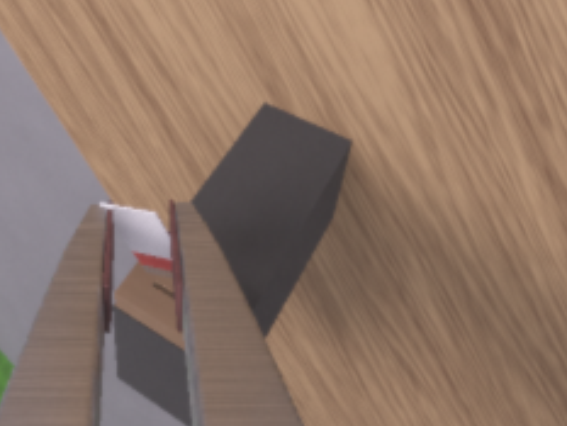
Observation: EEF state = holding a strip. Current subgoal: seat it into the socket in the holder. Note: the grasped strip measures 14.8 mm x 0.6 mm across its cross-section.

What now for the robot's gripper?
Swing the strip's rear end 20° to the right, pivoting on its leading end. Turn it 9° clockwise, as seen from its rear end. Shift the strip 2 mm to the right and 1 mm further from the camera. Then push it straight in.
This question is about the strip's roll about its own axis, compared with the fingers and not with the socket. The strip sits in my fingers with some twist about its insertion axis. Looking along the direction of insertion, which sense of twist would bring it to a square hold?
Counterclockwise
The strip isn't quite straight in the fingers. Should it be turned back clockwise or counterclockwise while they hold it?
It should be turned back counterclockwise, 25 degrees.
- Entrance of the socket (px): (179, 298)
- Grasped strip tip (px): (172, 277)
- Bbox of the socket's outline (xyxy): [153, 281, 207, 316]
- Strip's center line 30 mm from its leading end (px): (127, 208)
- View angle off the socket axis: 30°
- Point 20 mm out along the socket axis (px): (181, 254)
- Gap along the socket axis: 12 mm
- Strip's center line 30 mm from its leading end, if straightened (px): (174, 202)
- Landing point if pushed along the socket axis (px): (172, 302)
